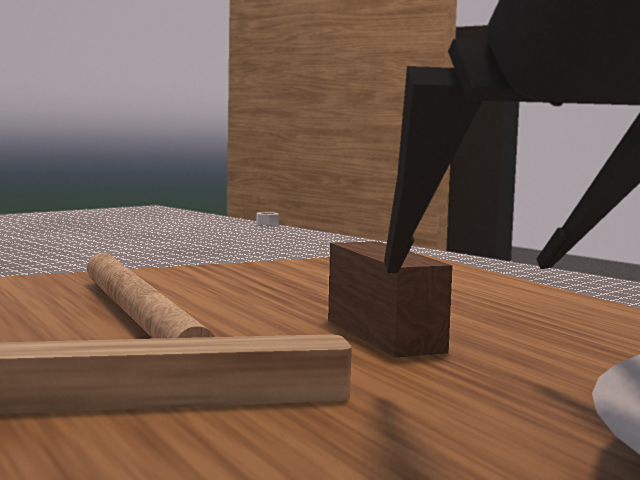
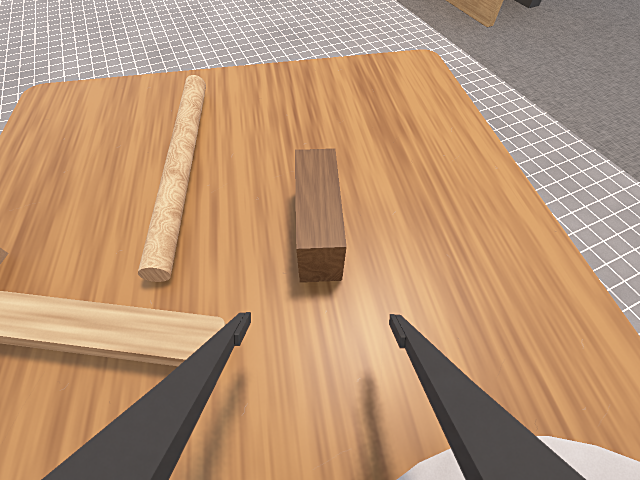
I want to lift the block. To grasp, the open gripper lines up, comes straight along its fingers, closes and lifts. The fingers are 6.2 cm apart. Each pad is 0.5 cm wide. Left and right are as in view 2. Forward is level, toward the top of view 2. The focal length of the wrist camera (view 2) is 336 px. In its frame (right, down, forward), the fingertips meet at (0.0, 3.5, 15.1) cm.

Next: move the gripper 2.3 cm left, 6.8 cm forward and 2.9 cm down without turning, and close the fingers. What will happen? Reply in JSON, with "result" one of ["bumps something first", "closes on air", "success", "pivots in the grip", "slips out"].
{"result": "bumps something first"}

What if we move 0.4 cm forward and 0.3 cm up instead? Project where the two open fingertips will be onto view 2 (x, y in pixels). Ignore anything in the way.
(251, 305) and (389, 307)

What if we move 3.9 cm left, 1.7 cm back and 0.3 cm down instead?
(157, 357) and (302, 359)

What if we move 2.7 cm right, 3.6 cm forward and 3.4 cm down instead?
(312, 279) and (417, 281)
